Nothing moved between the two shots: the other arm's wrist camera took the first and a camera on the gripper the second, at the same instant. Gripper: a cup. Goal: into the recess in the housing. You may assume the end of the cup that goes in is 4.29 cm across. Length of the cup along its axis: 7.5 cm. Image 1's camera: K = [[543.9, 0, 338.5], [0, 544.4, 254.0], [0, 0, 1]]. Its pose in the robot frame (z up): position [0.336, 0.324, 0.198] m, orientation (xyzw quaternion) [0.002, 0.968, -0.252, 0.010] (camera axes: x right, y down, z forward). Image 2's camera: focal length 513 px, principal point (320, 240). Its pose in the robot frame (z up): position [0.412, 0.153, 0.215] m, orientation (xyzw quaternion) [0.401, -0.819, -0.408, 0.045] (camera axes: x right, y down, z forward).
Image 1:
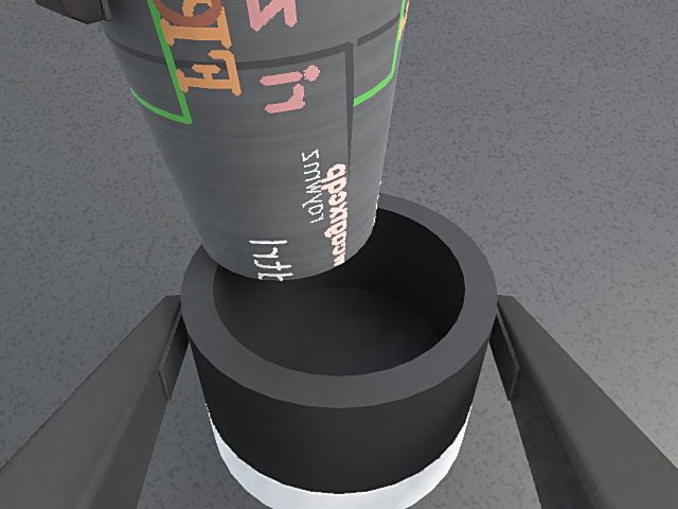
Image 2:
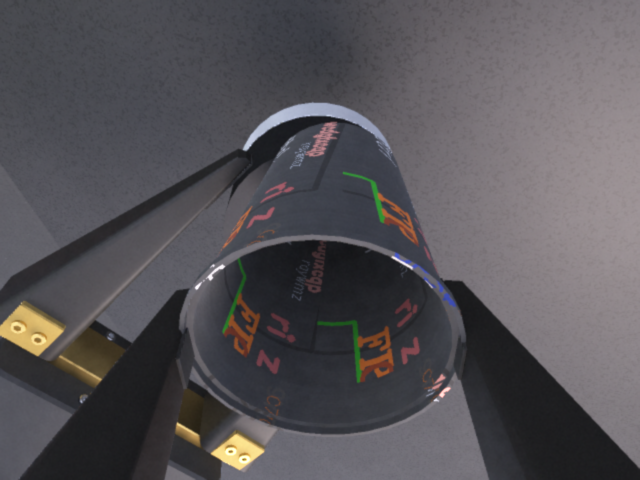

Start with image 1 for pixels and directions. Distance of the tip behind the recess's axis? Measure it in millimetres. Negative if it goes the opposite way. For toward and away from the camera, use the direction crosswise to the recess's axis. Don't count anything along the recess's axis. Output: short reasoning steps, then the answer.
Image 1: tip at (287, 215), recess at (339, 274)
Image 2: tip at (335, 183), recess at (318, 236)
Let g be the gap along the axis, d the offset away from image 1's camera, and s the offset to the right in image 1
s ≈ -11.4 mm
In image 1 it looks 14.5 mm out along the axis: 0.74 g + 0.67 d + 0.04 s = 14.5
In image 2 it looks -17.5 mm out along the axis: 0.54 g - 0.59 d + 0.59 s = -17.5
Solving: g = 2.0 mm, d = 20.1 mm
Final answer: 20.1
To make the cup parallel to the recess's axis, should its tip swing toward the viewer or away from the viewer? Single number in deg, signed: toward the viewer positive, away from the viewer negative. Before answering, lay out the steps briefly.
If it were straight, the cup would be seen about 54° from end-on
It's seen about 49° from end-on
Its tail end leans 54 - 49 = 5° toward the viewer, so its tip points away from the viewer
Final answer: 5
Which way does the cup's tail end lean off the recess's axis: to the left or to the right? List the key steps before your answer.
Tip at (287, 215)
30 mm back along its center line: (271, 104)
If it were straight, that would be at (278, 98)
The difference has a component of 6.1 px to the left
At about 4.84 px/mm, that's 6.1 / 4.84 = 1.3 mm
Its tail end leans asin(1.3 / 30) = 2° that way, so its tip points to the right
Final answer: Left
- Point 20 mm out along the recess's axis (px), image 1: (339, 199)
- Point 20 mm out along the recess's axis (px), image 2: (320, 269)
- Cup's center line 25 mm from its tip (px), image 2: (331, 224)
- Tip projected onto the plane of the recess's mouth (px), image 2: (334, 180)
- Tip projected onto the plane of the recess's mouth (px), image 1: (287, 222)
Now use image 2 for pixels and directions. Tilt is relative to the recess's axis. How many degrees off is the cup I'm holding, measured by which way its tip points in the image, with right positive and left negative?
5°
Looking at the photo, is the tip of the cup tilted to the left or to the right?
To the right.
